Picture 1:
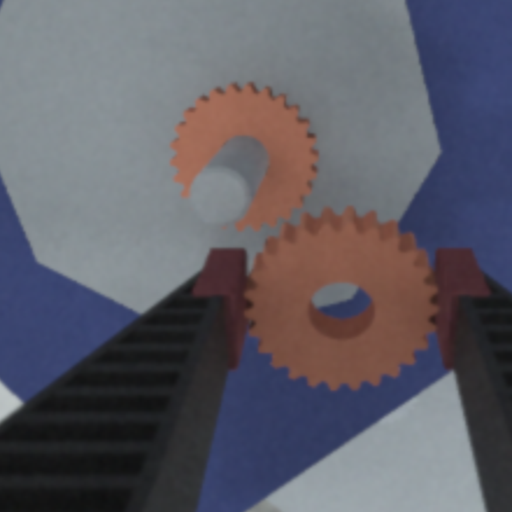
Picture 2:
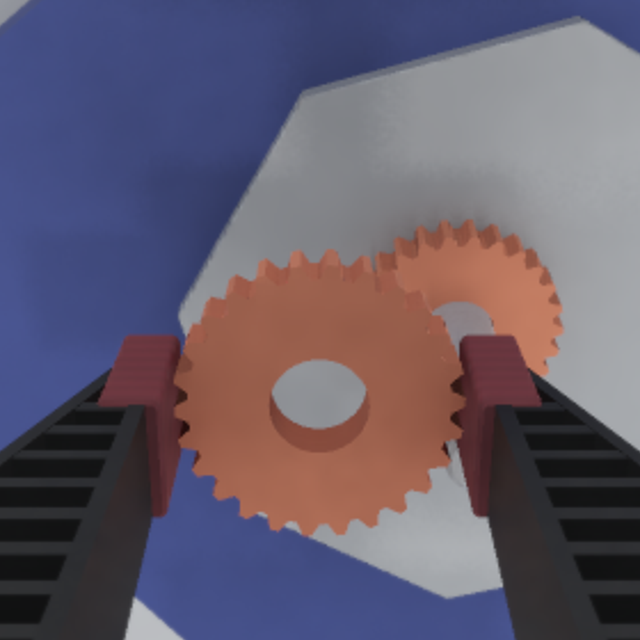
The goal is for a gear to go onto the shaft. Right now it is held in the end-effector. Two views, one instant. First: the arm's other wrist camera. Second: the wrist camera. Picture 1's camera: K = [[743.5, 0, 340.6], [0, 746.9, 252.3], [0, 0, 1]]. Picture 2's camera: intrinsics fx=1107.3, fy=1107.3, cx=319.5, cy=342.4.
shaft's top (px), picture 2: (487, 462)
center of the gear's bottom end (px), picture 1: (341, 291)
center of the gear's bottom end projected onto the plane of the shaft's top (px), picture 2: (318, 359)
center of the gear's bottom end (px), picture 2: (318, 384)
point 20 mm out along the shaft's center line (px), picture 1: (200, 226)
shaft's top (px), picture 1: (219, 198)
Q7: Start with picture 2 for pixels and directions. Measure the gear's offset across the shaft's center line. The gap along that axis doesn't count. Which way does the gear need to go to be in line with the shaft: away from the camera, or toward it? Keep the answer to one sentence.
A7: It needs to go away from the camera.
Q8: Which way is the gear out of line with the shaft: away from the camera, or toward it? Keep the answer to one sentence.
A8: It is out of line toward the camera.
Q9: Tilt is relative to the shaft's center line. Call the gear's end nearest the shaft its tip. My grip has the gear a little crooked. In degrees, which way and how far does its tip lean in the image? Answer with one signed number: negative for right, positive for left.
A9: 1.8°
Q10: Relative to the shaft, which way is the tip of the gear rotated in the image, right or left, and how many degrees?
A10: Left, 1.8 degrees
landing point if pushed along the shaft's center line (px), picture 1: (341, 280)
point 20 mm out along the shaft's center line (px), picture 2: (508, 554)
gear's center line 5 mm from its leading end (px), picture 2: (319, 399)
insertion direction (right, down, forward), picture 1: [0.00, -0.31, 0.95]
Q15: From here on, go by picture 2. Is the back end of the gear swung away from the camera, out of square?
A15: No
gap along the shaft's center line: 6.4 mm
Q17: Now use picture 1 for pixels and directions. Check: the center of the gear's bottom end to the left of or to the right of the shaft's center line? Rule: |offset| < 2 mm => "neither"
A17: right
